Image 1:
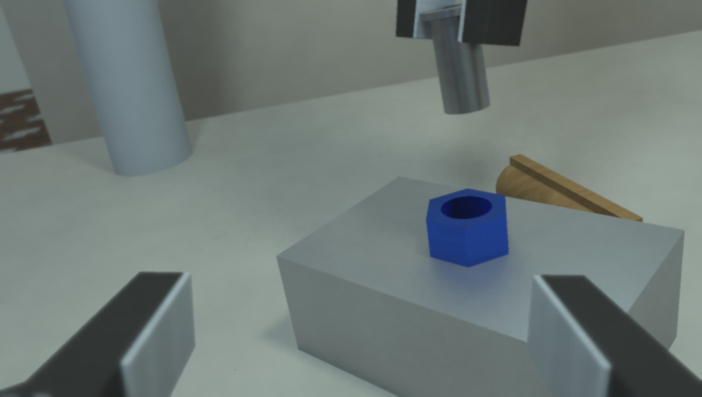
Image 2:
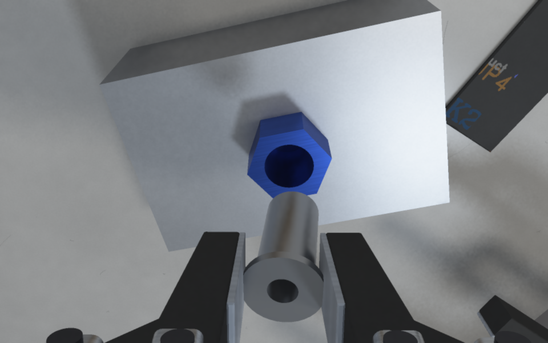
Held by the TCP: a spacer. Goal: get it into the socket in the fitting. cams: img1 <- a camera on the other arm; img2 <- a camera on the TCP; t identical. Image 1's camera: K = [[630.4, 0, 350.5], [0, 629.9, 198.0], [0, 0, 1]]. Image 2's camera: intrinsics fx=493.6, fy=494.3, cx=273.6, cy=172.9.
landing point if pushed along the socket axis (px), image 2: (289, 156)

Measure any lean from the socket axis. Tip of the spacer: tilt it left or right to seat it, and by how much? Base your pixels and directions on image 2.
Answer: Left by 6°

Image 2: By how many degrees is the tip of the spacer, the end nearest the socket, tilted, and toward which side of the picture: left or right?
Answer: 6° to the right
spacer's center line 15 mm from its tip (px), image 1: (459, 58)
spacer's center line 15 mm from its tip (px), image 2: (288, 248)

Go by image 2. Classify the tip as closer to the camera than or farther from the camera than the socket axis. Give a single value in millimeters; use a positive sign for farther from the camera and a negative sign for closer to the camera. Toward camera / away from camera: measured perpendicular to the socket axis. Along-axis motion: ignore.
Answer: -4

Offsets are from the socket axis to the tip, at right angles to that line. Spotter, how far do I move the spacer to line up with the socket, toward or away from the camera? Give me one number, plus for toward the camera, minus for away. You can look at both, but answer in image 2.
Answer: -4 mm
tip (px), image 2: (293, 213)
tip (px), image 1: (467, 108)
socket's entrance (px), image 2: (289, 166)
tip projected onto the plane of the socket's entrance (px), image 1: (474, 202)
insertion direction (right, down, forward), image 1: [0.15, 0.90, 0.42]
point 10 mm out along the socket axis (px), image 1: (463, 178)
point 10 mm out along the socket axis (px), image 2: (290, 182)
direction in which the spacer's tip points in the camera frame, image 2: [0.11, -0.50, 0.86]
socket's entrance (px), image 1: (466, 207)

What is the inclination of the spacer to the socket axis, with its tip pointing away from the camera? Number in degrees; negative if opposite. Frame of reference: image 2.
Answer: 1
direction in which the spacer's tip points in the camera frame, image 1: [0.21, 0.92, 0.32]
